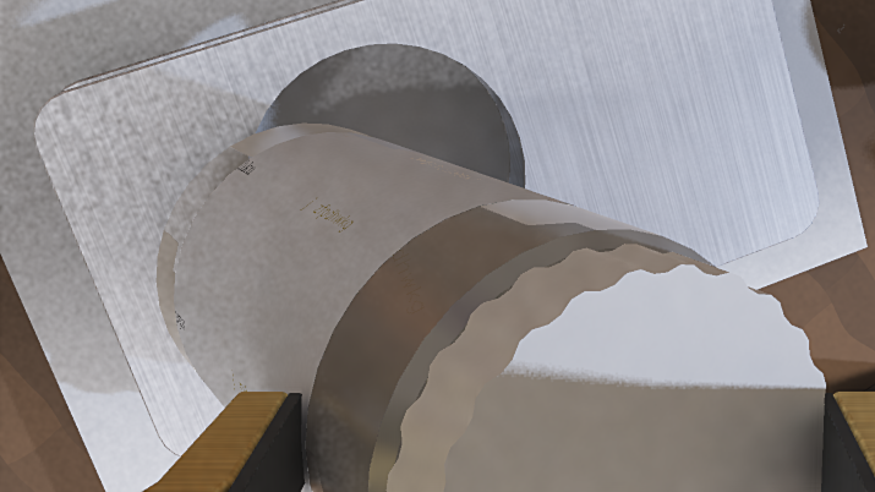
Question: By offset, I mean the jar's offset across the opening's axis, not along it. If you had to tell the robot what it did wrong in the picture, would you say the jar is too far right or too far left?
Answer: I'd say it's too far left.

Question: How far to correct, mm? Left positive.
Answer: -20 mm

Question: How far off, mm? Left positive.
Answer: 20 mm

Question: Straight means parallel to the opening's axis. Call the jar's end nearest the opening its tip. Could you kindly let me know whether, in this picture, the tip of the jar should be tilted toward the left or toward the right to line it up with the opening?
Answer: The tip should be tilted toward the right.

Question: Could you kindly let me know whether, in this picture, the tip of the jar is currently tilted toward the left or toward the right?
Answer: The tip is tilted toward the left.

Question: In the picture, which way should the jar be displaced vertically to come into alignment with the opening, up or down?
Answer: Up

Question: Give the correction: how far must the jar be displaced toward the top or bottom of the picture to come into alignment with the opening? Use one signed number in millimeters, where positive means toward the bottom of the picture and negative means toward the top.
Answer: -15 mm
